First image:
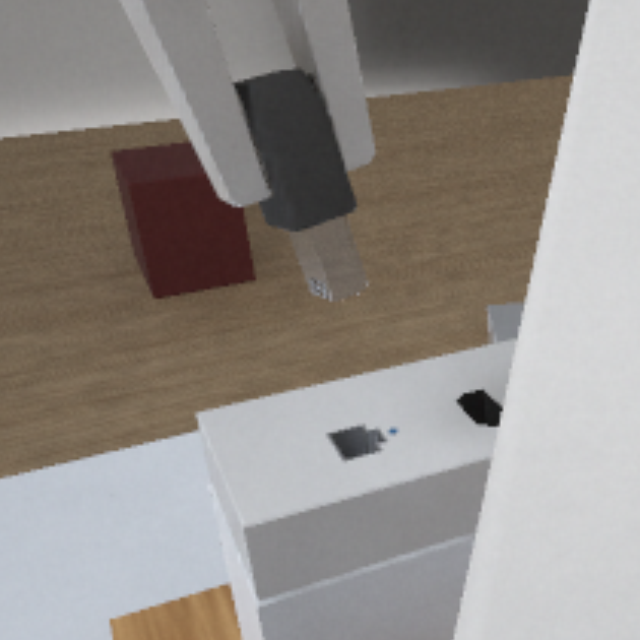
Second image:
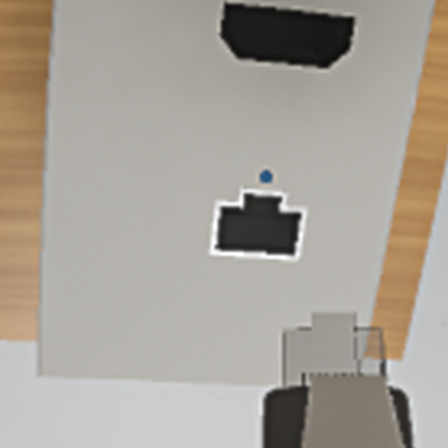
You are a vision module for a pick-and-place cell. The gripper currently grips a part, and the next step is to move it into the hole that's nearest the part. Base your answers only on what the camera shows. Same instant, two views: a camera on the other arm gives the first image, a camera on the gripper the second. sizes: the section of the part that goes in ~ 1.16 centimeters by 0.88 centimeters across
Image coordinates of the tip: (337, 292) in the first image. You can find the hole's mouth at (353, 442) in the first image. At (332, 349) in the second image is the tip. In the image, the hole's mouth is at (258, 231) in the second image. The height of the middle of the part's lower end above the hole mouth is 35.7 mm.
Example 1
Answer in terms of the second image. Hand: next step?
Swing the part's rear end 10° right and 5° closer to the camera, pivoting on its tip. Roll it 10° clockwise, as seen from its rear end. Shift the part 4.6 mm left and 2.3 mm closer to the camera. Then push it straight in.
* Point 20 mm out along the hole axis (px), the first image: (341, 356)
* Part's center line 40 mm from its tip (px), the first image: (266, 82)
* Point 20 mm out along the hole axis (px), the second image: (274, 288)
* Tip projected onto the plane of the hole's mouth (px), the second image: (292, 234)
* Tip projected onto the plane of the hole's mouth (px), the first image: (360, 453)

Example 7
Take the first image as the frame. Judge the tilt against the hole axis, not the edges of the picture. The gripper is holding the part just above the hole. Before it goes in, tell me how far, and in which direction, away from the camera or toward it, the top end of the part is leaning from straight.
5 degrees, away from the camera
